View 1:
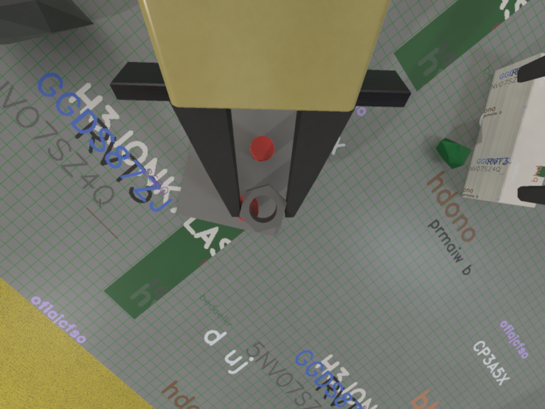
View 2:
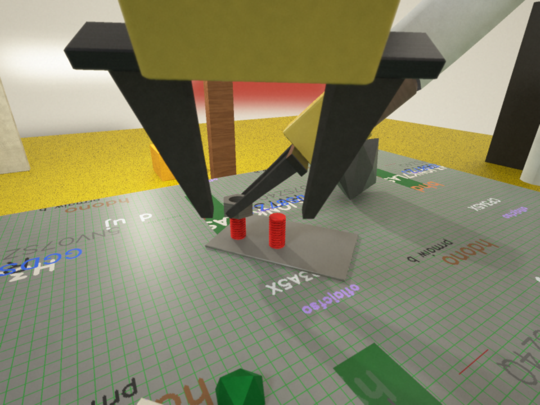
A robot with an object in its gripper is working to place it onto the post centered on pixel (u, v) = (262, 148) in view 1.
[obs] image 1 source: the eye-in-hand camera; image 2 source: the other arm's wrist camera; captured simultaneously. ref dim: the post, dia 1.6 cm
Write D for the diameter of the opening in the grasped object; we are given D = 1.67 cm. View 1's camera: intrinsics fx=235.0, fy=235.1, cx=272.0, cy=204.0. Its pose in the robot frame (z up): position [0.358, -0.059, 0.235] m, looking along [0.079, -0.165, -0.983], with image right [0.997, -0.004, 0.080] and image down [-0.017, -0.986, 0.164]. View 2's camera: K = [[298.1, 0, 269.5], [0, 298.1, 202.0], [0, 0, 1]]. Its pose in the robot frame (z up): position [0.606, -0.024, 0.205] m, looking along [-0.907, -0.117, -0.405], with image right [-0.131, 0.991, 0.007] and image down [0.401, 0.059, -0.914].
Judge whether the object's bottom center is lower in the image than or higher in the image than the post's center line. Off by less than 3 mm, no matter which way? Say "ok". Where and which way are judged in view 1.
lower

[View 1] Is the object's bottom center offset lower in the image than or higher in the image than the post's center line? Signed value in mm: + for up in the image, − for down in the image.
-37

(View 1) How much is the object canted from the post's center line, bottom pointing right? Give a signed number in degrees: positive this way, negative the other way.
+2
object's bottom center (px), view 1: (263, 205)
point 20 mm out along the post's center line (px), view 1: (264, 145)
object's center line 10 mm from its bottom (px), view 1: (263, 208)
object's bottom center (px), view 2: (238, 212)
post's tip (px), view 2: (277, 216)
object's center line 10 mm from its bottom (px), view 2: (238, 202)
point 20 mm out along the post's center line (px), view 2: (277, 196)
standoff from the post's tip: 1 mm
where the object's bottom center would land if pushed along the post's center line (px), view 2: (238, 213)
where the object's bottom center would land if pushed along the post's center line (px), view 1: (263, 205)
